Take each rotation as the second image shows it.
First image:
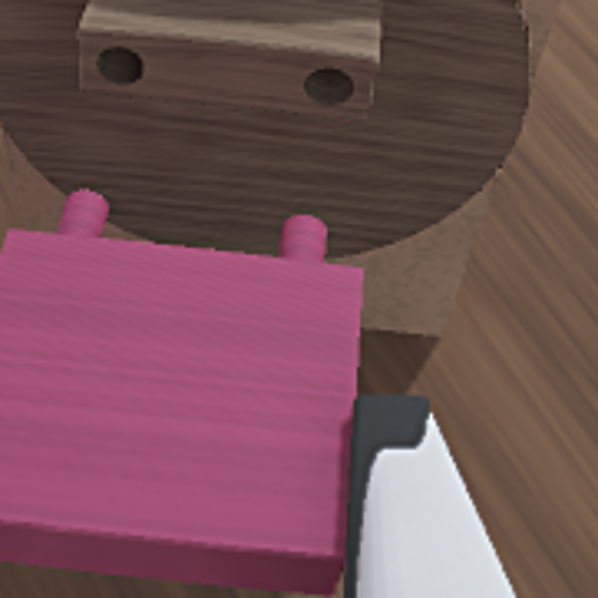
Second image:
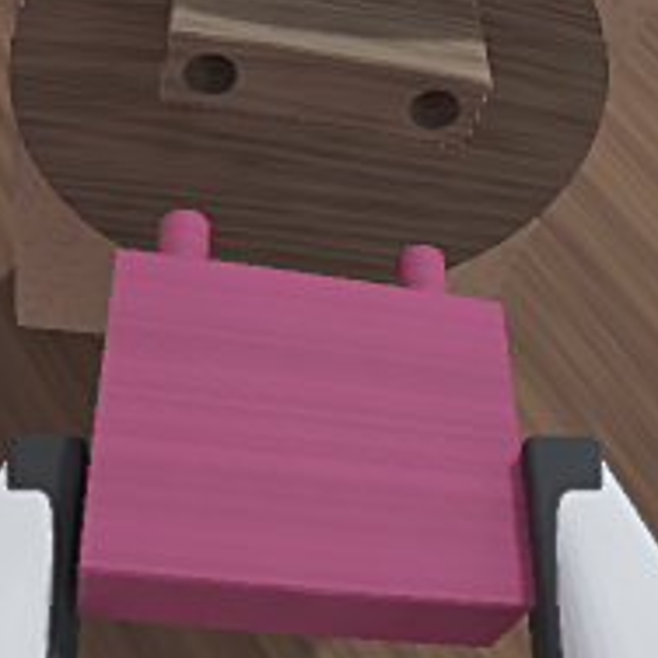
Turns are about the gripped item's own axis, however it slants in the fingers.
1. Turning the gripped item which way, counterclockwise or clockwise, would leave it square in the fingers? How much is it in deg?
13° counterclockwise
